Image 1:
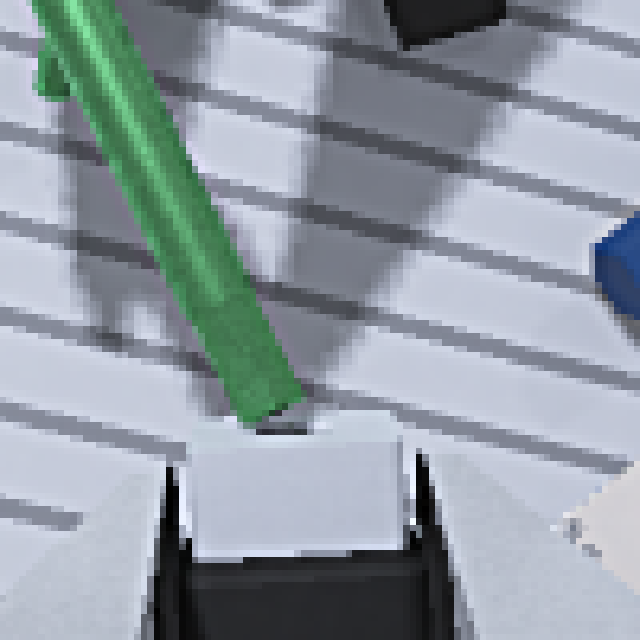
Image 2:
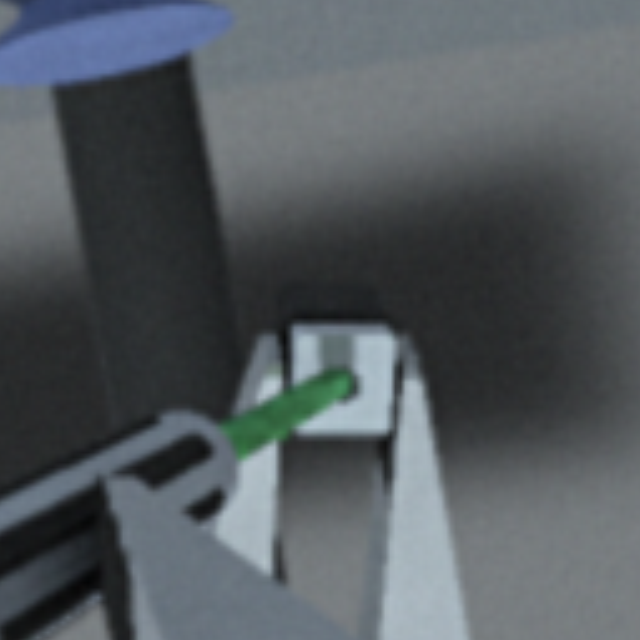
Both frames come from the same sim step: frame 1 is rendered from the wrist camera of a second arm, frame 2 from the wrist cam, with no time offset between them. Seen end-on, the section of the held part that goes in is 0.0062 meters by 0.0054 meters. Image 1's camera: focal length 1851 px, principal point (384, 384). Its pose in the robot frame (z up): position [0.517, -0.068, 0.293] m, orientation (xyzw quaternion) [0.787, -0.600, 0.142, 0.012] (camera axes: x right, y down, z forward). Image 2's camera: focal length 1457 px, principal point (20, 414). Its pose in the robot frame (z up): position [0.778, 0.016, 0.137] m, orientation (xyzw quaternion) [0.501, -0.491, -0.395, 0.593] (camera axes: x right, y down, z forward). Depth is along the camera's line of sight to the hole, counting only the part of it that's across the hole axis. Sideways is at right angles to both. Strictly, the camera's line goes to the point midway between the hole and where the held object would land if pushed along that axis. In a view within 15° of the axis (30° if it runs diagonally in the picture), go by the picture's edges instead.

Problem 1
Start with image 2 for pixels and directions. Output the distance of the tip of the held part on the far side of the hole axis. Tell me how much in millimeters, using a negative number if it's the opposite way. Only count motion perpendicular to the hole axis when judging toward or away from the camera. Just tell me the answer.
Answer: -1.2

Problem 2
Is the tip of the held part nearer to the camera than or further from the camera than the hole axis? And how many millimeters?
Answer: 1.2 mm nearer

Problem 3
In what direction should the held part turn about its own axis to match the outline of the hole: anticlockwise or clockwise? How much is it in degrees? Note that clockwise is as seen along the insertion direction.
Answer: Unclear from this view: probably between 18 degrees clockwise and 17 degrees anticlockwise. I'd look again from closer, or from another side.

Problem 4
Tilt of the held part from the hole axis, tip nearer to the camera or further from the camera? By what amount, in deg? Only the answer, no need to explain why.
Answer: 14 degrees further

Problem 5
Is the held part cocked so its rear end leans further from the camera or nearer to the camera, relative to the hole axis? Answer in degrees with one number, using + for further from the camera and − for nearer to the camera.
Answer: -14

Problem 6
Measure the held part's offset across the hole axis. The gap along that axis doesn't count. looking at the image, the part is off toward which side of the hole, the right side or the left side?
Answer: the left side

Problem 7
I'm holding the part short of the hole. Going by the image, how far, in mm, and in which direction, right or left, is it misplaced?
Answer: 1.2 mm, left

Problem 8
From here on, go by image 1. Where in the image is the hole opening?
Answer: (294, 428)

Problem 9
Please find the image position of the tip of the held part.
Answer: (274, 414)

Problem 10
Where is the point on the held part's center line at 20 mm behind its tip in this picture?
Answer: (164, 191)

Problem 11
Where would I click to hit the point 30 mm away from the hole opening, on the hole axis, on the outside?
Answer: (273, 53)

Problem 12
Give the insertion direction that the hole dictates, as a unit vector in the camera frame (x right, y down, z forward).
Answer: [0.05, 0.99, 0.13]

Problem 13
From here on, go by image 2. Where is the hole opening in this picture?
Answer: (343, 384)

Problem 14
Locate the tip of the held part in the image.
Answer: (335, 383)

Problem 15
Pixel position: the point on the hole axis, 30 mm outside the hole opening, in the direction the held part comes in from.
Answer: (365, 438)

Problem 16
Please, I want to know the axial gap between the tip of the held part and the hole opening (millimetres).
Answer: 1.2

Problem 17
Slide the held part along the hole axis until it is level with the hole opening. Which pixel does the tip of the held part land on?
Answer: (334, 381)

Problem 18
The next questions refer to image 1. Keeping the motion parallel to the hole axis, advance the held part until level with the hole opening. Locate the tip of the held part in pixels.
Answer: (275, 428)

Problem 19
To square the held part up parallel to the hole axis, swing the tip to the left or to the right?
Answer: left

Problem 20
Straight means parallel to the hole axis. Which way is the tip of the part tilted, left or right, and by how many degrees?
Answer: Right, 23 degrees
